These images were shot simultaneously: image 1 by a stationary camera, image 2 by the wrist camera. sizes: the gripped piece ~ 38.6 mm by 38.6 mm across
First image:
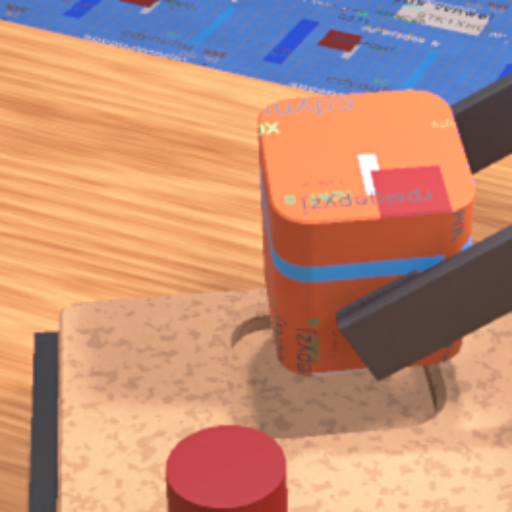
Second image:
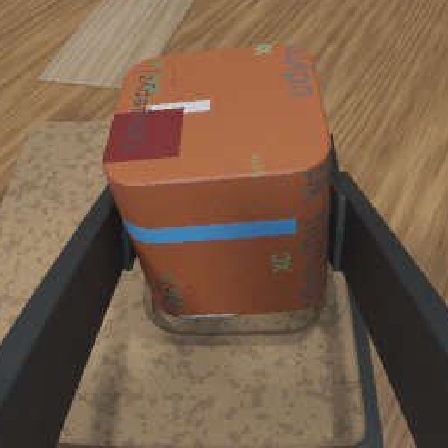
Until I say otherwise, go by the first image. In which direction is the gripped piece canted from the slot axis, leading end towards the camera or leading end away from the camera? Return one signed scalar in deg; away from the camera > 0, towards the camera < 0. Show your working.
Leading end at [361, 306]
30 mm back along its center line: [363, 196]
If it were straight, that would be at [364, 186]
The difference has a component of 9.0 px towards the camera
At about 2.79 px/mm, that's 9.0 / 2.79 = 3.2 mm
Its top leans asin(3.2 / 30) = 6° that way, so its leading end points away from the camera
=> 6
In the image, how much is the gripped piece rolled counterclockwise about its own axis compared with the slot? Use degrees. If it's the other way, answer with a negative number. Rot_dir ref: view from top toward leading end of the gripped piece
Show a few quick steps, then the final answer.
Across its leading end, its midline runs from [272, 314] to [449, 297]
Matched to the slot, that would run from [272, 314] to [449, 297]
So it's rolled about 0°
=> 0
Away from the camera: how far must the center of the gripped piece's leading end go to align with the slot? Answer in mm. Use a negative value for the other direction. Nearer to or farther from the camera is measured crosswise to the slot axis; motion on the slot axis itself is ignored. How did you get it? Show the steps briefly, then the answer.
The first image: leading end at [361, 306], slot at [332, 362]
The second image: leading end at [239, 245], slot at [234, 258]
Let g be the gap along the axis, d the offset away from the first image's camera, and s the offset to the right in the first image
s ≈ 6.0 mm
In the first image it looks 11.9 mm out along the axis: 0.77 g + 0.64 d - 0.01 s = 11.9
In the second image it looks 1.2 mm across the axis (right is positive): 0.99 d - 0.15 s = 1.2
Solving: g = 13.8 mm, d = 2.1 mm
=> -2.1
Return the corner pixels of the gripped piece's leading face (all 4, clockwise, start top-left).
[263, 254], [433, 239], [466, 360], [281, 379]
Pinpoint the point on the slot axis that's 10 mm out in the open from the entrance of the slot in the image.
[332, 325]
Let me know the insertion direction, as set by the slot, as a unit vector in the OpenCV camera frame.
[-0.06, 0.80, 0.60]
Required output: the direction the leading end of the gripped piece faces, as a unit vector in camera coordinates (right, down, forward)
[-0.05, 0.73, 0.68]
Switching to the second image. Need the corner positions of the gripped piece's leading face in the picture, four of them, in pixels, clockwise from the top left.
[166, 193], [311, 181], [328, 307], [153, 318]
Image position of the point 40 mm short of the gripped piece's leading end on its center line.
[216, 108]
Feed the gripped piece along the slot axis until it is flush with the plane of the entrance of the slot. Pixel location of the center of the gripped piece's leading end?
[238, 278]
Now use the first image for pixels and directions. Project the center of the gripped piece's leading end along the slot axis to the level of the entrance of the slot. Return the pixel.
[360, 356]
